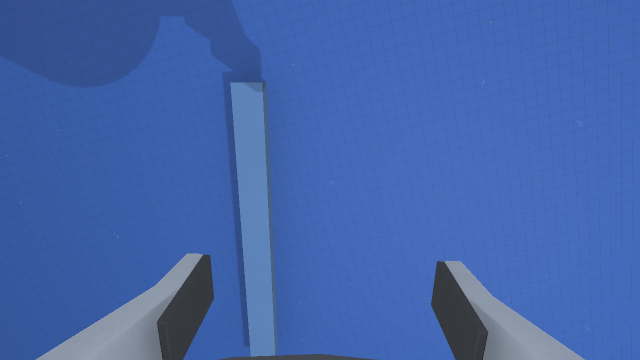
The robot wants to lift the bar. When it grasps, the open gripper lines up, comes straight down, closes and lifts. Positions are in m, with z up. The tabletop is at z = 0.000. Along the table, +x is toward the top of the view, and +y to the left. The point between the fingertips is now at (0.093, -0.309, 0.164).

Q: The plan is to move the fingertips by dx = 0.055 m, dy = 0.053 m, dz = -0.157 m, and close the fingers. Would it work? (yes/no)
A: yes

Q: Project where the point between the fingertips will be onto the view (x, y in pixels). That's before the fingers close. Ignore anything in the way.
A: (251, 86)

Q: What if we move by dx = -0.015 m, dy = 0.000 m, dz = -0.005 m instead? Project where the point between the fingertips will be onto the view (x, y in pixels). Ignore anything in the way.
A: (322, 309)

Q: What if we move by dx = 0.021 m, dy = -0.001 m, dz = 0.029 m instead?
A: (323, 276)

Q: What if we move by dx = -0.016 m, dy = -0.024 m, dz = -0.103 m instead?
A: (363, 206)

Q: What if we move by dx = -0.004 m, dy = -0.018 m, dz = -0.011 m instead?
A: (374, 273)
